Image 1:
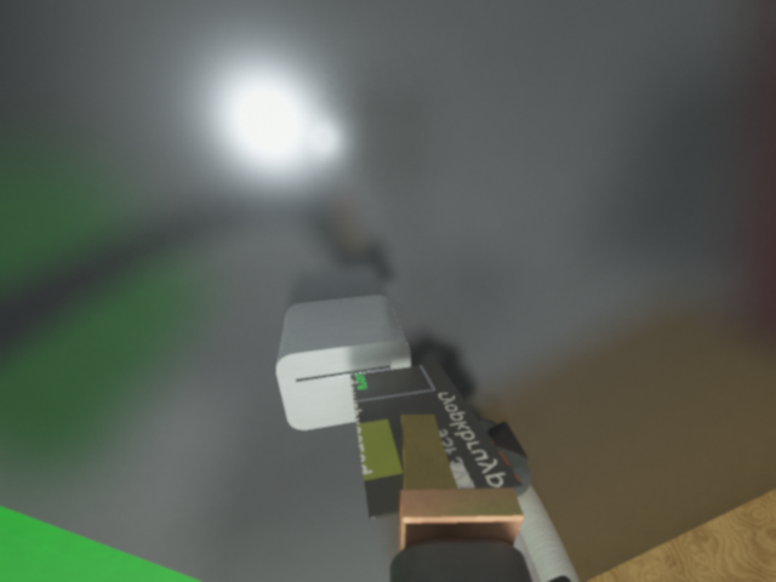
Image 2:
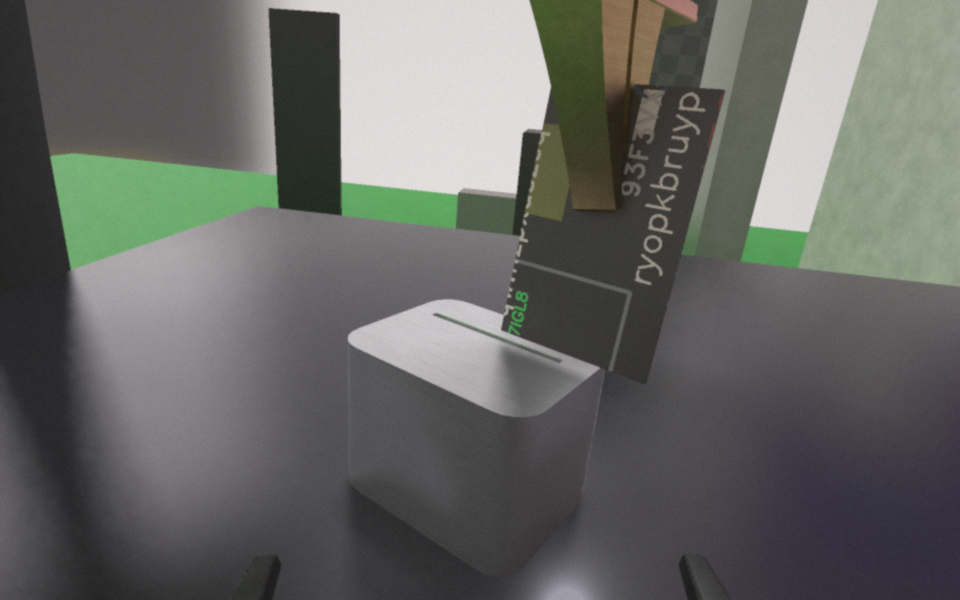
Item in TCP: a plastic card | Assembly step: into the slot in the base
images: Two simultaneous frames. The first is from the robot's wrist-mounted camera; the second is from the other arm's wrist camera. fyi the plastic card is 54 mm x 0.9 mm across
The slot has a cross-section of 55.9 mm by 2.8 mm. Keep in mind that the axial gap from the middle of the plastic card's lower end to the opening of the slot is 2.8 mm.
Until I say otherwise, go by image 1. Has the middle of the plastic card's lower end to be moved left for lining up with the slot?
Yes

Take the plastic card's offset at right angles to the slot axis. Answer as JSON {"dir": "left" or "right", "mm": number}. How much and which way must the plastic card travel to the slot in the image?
{"dir": "left", "mm": 30}

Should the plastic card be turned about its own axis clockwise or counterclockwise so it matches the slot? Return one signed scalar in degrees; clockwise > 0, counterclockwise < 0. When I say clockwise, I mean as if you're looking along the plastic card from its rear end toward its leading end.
-1.1

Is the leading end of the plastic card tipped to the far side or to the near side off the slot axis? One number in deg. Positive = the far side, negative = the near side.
10.4

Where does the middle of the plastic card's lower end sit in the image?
[395, 369]

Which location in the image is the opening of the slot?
[344, 373]

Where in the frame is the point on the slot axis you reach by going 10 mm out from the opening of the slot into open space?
[345, 385]

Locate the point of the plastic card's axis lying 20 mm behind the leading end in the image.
[403, 388]

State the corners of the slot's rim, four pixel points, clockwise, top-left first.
[295, 379], [391, 365], [391, 368], [296, 382]

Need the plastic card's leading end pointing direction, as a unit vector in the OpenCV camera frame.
[-0.19, -0.28, 0.94]

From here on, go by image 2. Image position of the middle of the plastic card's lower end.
[567, 355]

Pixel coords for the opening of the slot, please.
[492, 335]

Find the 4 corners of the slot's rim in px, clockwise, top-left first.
[431, 314], [436, 312], [562, 359], [558, 362]

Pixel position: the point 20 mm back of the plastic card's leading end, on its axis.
[581, 297]

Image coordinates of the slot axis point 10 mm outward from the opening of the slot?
[495, 310]

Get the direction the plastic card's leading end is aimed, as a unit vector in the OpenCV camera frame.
[-0.19, 0.96, 0.21]

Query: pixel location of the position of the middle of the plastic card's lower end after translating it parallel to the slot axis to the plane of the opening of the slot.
[566, 362]

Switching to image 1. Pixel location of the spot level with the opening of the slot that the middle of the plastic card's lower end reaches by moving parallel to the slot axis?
[394, 366]
